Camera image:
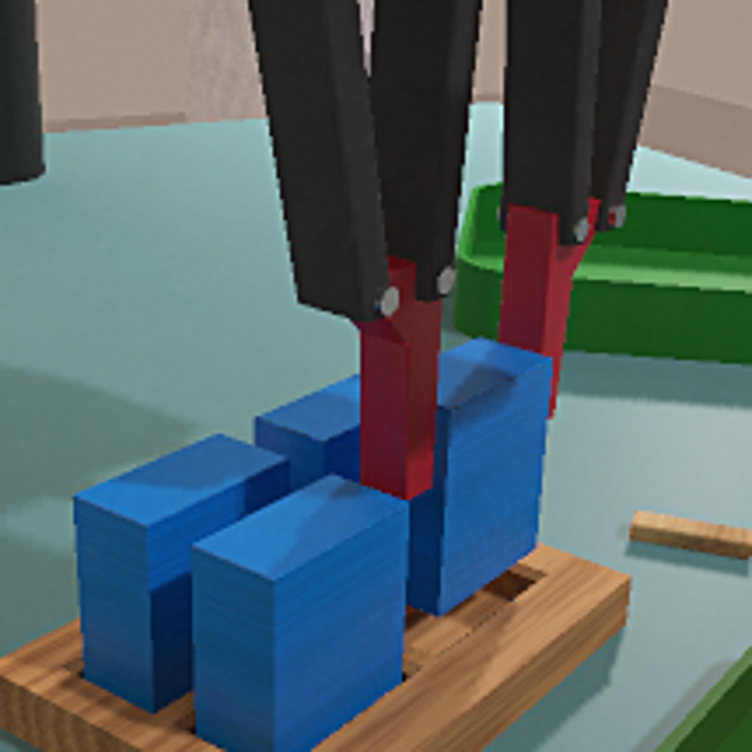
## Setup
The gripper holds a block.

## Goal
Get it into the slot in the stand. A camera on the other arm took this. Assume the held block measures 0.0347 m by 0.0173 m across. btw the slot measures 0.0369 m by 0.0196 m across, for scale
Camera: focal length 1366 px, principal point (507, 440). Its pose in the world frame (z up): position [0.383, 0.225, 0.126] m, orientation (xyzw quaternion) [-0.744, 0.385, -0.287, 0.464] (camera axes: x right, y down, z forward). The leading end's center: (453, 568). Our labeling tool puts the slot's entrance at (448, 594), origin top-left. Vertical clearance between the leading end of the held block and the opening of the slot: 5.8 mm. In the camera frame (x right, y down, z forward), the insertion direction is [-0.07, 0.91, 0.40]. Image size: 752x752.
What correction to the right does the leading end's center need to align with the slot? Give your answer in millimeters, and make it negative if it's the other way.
-0.7
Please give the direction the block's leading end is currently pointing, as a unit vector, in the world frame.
[0.00, 0.00, -1.00]
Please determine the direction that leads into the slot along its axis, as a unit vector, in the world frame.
[0.00, 0.00, -1.00]
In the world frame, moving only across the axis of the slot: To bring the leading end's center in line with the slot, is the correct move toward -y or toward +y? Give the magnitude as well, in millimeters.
0.5 mm +y
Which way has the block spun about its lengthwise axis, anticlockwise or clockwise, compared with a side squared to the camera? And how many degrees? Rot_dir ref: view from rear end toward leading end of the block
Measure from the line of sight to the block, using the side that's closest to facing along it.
33 degrees clockwise
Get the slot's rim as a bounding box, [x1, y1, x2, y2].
[352, 545, 538, 650]
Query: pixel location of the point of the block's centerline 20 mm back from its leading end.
(459, 477)
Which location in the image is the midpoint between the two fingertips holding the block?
(463, 447)
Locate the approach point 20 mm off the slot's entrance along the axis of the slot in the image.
(454, 504)
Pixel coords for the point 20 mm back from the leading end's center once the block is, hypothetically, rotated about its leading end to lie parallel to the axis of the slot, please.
(459, 477)
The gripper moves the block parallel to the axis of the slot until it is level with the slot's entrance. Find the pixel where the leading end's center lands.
(451, 594)
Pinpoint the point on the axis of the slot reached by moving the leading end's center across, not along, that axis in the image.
(450, 568)
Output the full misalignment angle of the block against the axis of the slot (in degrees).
0
